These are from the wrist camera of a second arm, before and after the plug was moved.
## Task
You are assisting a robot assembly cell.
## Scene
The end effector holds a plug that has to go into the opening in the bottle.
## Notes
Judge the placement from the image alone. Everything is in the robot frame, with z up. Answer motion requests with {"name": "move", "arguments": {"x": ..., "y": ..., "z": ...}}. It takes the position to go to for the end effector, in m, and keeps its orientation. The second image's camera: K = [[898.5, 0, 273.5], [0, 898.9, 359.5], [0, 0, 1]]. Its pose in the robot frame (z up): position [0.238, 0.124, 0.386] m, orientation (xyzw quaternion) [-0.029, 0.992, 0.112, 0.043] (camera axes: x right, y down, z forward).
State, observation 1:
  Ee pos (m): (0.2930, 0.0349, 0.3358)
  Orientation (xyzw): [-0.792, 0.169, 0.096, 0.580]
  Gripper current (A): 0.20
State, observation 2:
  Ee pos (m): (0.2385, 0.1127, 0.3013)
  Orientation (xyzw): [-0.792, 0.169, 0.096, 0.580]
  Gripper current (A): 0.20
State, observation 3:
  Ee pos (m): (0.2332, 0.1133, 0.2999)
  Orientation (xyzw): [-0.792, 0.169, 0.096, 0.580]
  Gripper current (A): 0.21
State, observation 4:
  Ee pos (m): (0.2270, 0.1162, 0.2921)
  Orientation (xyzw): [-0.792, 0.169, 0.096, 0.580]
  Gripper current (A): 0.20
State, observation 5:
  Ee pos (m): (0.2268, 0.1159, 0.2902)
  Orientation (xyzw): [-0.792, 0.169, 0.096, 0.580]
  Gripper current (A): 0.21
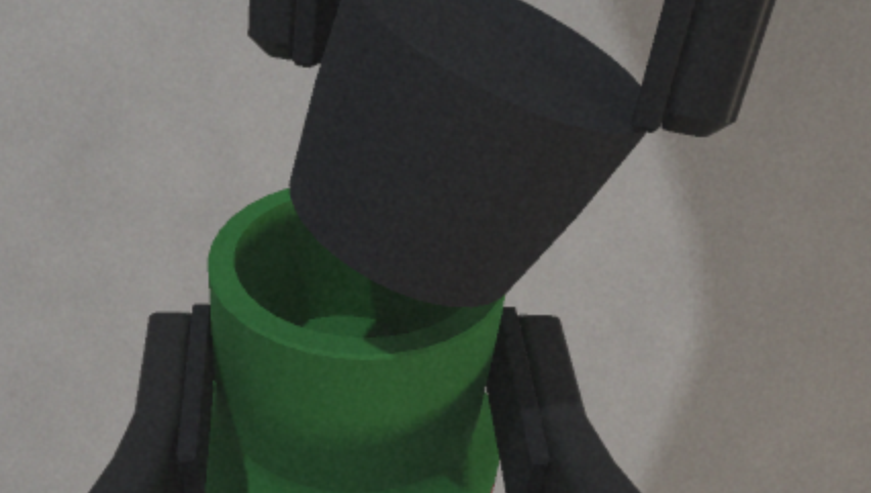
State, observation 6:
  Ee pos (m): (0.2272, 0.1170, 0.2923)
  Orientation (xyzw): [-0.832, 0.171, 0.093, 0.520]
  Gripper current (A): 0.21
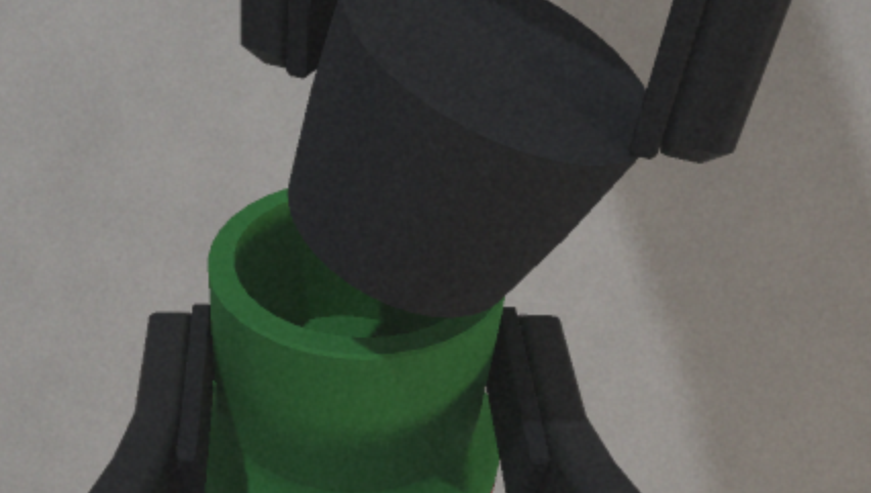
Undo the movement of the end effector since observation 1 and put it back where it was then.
{"name": "move", "arguments": {"x": 0.2930, "y": 0.0349, "z": 0.3358}}
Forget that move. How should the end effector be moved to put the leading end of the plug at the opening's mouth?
{"name": "move", "arguments": {"x": 0.2321, "y": 0.1222, "z": 0.2804}}
